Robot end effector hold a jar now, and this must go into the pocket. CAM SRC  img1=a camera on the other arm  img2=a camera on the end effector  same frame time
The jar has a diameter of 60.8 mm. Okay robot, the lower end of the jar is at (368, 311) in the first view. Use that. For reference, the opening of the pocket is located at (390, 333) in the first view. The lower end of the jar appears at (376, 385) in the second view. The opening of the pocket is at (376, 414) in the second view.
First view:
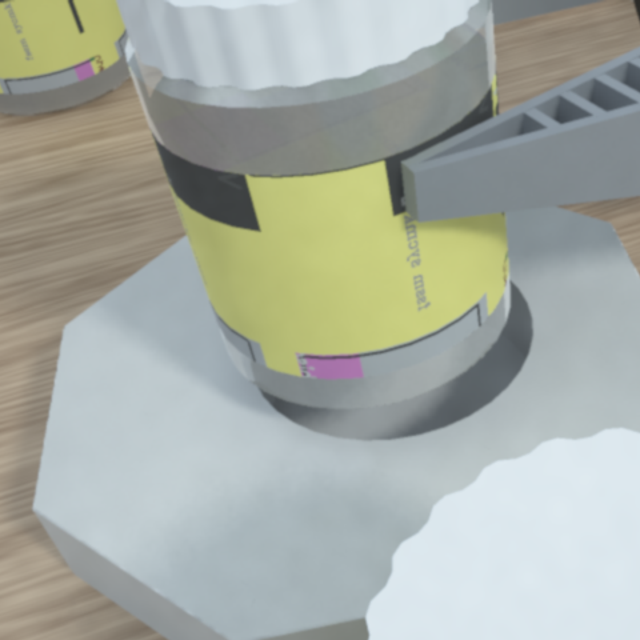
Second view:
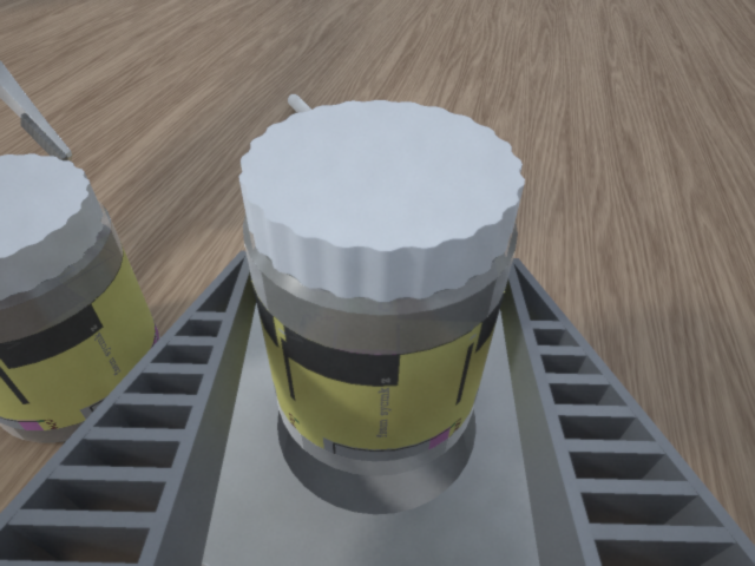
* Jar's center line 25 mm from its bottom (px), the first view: (348, 214)
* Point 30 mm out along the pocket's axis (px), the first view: (370, 222)
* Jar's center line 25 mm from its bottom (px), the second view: (377, 333)
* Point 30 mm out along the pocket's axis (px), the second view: (378, 355)
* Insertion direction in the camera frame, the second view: [-0.02, 0.72, 0.69]
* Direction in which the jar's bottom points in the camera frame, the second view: [-0.02, 0.72, 0.69]
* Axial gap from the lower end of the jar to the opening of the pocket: 0.94 cm
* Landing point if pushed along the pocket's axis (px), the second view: (375, 402)
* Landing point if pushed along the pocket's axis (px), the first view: (374, 343)
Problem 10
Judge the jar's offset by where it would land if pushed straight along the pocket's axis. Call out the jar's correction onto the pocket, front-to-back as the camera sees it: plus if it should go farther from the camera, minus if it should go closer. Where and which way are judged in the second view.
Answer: -4.5 mm
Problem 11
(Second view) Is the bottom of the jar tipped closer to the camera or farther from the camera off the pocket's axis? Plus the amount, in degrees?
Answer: 0°
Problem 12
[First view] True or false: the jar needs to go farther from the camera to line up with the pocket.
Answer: True
